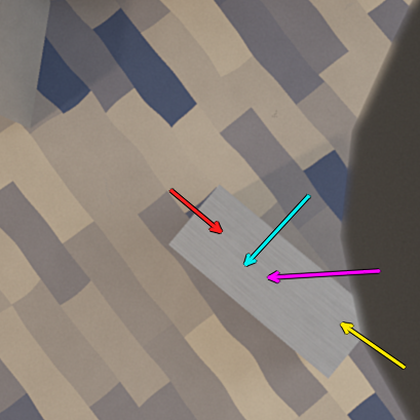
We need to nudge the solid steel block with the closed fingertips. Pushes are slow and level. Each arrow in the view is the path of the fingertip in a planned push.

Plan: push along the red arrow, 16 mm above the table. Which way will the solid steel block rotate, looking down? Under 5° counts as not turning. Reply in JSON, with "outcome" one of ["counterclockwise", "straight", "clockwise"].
{"outcome": "straight"}
